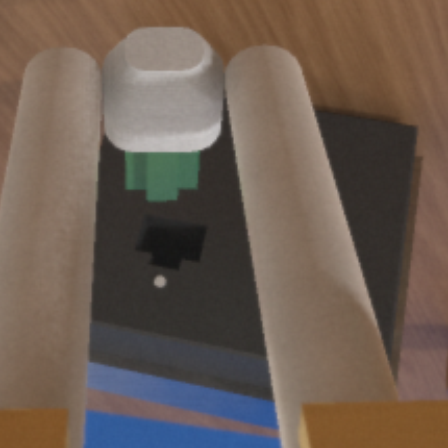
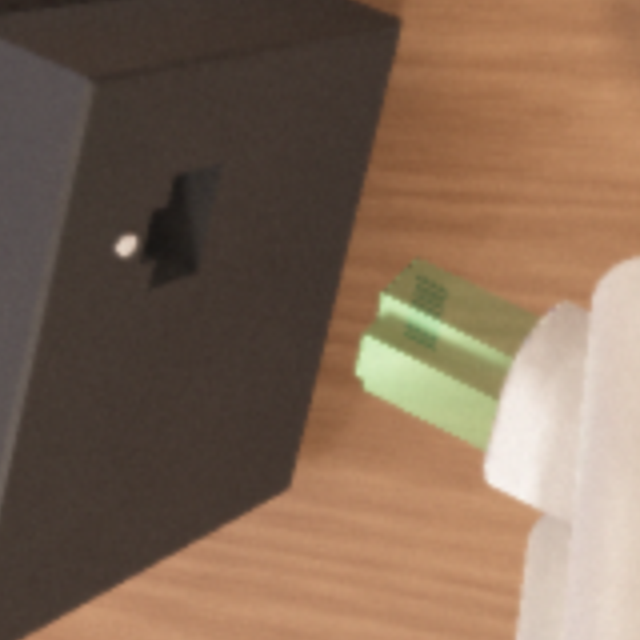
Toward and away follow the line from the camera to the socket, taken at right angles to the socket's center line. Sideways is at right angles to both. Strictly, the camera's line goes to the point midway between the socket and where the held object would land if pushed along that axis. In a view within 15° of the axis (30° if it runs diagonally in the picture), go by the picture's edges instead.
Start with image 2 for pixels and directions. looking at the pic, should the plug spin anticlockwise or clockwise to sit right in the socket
clockwise
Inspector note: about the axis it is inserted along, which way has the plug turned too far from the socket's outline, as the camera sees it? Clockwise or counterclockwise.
counterclockwise
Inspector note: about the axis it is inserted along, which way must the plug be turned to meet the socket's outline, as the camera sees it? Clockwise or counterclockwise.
clockwise
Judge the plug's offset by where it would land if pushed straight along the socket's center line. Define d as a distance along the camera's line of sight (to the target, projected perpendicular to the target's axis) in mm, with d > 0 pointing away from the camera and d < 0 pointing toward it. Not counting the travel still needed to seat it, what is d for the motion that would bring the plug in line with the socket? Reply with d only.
-1.1
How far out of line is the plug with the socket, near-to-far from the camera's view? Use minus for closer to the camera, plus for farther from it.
+1.1 mm
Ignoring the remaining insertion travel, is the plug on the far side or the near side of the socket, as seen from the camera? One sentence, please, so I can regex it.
It is on the far side.
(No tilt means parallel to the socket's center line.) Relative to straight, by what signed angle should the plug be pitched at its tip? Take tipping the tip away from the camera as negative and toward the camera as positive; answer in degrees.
-9°
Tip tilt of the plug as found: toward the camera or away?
As found, the tip is tilted 9° toward the camera.
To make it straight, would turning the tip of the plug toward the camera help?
No
